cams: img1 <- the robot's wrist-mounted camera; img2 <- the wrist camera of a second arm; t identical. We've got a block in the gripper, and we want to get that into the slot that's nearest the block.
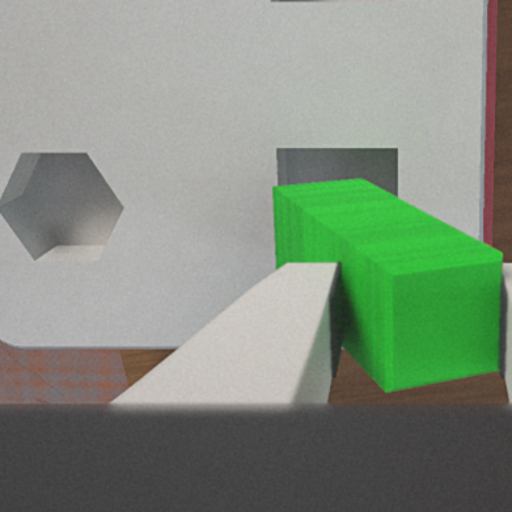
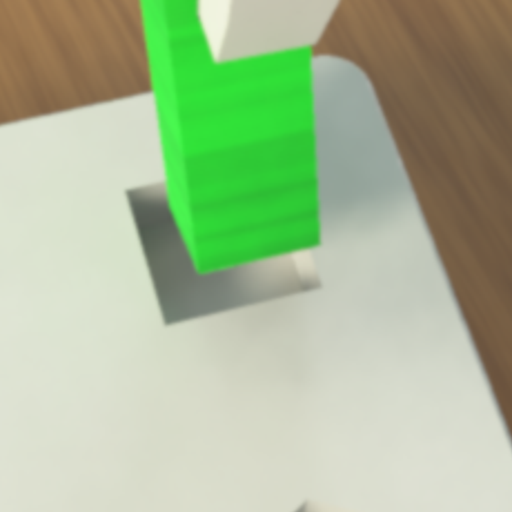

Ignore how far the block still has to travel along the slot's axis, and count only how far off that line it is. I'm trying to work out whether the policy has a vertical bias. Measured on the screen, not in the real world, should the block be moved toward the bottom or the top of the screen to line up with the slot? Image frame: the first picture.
Top

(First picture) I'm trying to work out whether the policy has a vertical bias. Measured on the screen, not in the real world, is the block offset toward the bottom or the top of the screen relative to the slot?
Bottom

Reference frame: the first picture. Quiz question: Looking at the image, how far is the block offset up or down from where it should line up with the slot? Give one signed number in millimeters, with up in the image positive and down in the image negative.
-2.2 mm

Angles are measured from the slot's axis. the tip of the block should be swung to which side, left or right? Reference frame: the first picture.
right

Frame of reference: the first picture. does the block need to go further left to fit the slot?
no

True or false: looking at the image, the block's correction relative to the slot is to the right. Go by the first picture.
True

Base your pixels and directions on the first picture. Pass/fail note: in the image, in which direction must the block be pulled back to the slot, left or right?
Right
